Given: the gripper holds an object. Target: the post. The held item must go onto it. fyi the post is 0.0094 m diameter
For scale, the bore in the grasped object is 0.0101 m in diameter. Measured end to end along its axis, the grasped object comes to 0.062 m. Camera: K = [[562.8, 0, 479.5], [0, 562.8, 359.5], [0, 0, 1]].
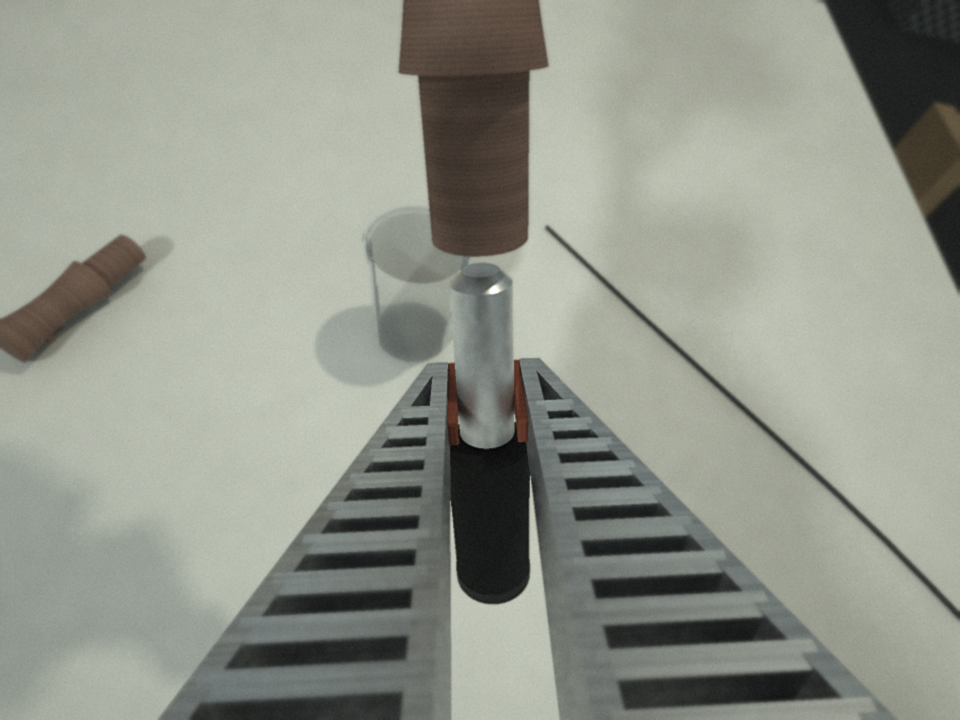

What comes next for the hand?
It's lined up and straight, so slide it straight on.
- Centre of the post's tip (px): (480, 269)
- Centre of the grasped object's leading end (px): (480, 240)
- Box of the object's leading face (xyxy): [432, 224, 528, 257]
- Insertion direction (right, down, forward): [0.04, 0.86, 0.52]
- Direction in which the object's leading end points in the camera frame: [0.04, 0.85, 0.52]
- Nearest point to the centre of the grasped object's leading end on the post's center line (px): (478, 239)
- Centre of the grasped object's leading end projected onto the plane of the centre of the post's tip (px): (481, 270)
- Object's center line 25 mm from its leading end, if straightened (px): (471, 34)
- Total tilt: 0.3°
